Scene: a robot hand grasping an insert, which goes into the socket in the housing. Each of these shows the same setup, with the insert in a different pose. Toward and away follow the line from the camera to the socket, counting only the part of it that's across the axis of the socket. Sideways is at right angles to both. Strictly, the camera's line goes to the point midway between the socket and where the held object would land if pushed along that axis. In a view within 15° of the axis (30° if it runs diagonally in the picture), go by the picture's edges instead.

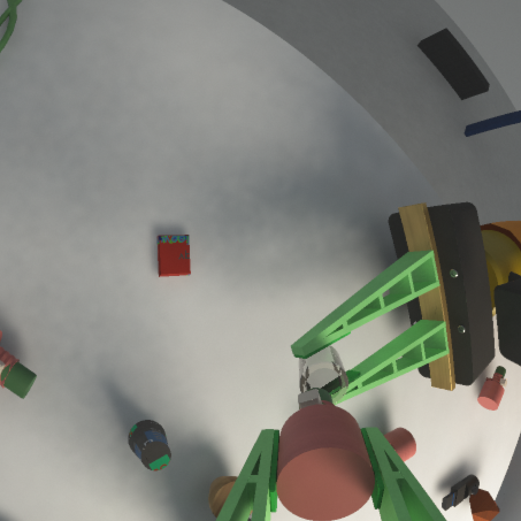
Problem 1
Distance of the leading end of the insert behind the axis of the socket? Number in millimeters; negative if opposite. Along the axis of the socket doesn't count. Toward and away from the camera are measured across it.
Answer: +2
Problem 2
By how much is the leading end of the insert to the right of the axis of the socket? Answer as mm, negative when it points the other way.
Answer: -4
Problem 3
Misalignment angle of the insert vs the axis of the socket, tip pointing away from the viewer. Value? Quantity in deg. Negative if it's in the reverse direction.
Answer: 0
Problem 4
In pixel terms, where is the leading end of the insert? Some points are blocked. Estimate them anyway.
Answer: [315, 402]
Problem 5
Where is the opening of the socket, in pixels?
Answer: [324, 384]

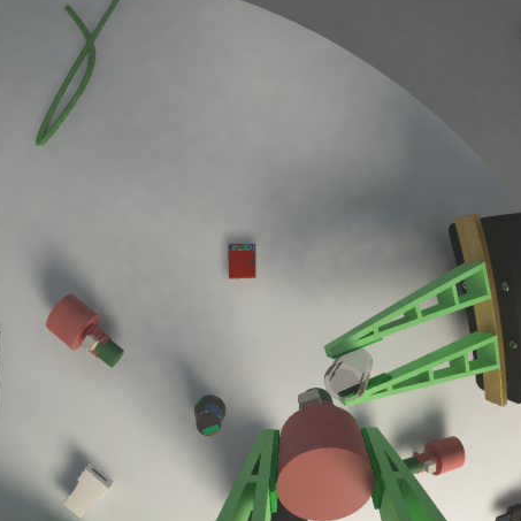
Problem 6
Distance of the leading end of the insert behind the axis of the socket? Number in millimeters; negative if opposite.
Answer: -2
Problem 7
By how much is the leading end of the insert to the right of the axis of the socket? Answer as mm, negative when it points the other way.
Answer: -6
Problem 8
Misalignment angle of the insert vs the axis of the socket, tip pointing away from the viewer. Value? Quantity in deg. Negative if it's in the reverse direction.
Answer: +10
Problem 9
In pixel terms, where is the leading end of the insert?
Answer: [315, 402]
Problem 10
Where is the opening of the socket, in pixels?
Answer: [344, 383]

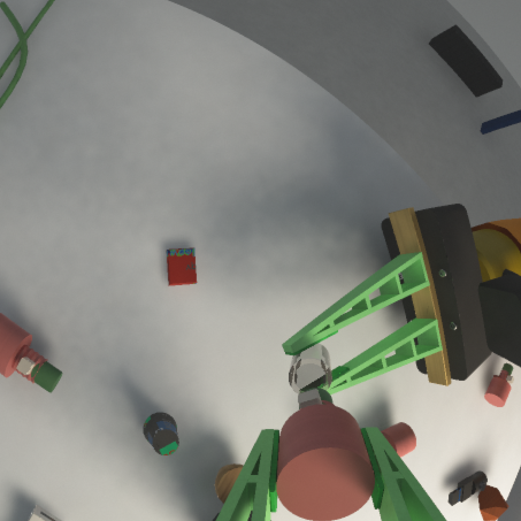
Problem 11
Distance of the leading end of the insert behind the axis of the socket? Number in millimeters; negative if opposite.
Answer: -1
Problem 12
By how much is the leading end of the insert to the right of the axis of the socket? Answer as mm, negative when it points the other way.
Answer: +3
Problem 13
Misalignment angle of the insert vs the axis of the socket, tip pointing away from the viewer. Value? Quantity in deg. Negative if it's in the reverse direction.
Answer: 0
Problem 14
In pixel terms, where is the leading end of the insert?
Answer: [315, 402]
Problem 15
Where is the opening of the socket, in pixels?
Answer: [310, 378]

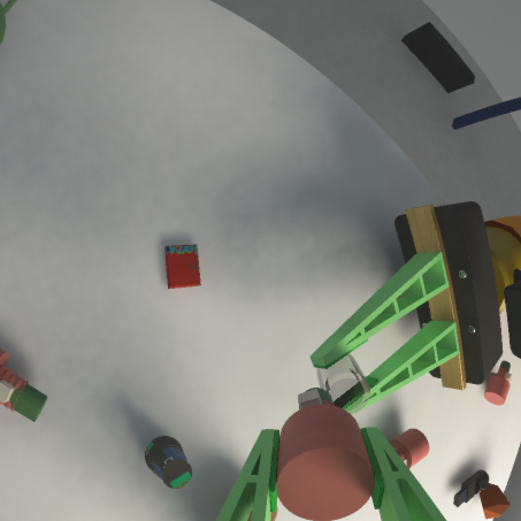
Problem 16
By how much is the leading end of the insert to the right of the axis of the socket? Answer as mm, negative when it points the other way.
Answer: -12
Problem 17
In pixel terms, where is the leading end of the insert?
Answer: [315, 402]
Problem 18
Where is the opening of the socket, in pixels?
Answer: [346, 394]

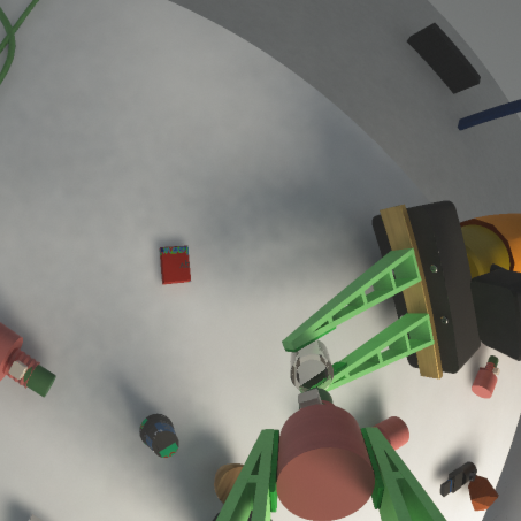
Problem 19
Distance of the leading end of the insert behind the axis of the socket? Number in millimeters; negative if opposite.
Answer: 0
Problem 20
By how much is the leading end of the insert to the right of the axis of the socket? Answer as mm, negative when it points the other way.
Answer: 0
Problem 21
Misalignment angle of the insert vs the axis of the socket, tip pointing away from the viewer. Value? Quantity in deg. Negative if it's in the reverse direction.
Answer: 0
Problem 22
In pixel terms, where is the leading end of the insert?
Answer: [315, 402]
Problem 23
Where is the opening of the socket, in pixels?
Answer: [312, 374]

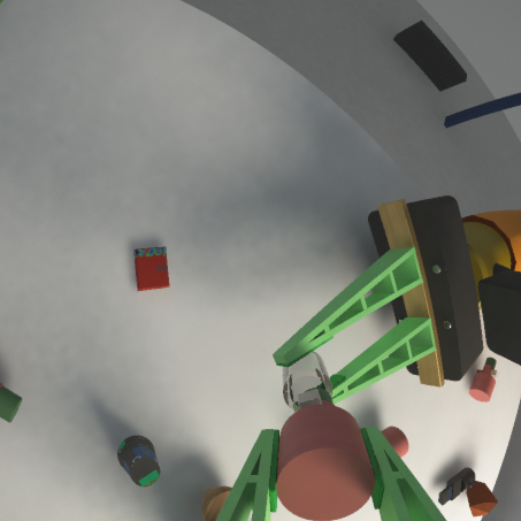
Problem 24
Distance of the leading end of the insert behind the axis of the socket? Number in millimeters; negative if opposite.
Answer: +1
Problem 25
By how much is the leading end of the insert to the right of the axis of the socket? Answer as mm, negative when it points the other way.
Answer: +2
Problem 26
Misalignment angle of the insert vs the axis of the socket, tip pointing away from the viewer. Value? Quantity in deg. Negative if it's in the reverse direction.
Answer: +1
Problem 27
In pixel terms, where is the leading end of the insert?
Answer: [315, 402]
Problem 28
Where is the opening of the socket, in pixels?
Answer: [308, 392]

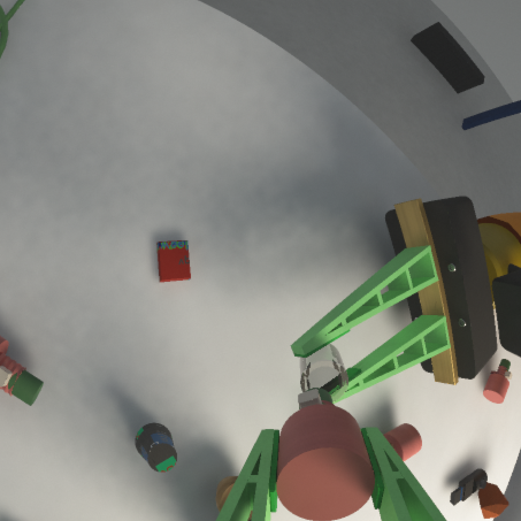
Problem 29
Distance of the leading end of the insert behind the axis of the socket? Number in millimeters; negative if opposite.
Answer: +2
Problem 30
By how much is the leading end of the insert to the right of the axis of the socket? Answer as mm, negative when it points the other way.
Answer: -4
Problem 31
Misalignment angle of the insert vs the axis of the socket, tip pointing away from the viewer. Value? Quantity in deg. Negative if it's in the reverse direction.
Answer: 0
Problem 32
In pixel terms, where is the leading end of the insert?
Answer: [315, 402]
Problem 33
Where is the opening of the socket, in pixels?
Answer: [324, 382]

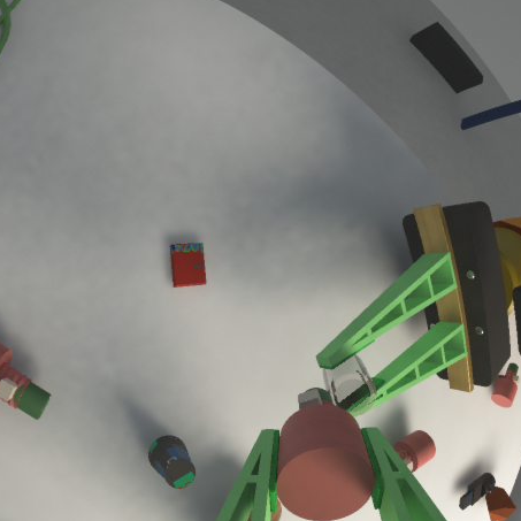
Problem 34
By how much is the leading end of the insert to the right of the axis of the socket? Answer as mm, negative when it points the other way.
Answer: -14
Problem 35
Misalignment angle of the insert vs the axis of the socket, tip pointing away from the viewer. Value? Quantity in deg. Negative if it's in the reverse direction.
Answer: 0
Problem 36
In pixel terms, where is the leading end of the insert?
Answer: [315, 402]
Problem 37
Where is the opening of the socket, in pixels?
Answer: [352, 396]
